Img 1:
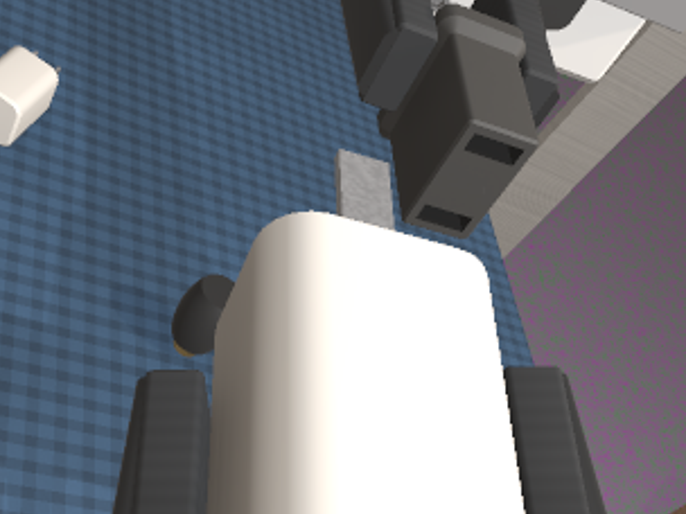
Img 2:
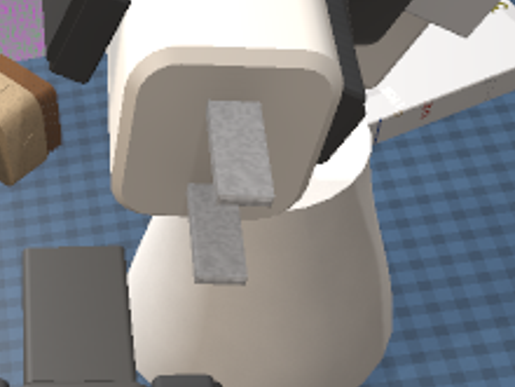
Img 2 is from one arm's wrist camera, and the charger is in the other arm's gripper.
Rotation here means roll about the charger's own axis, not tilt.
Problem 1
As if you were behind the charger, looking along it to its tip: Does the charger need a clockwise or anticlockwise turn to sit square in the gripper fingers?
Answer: Anticlockwise
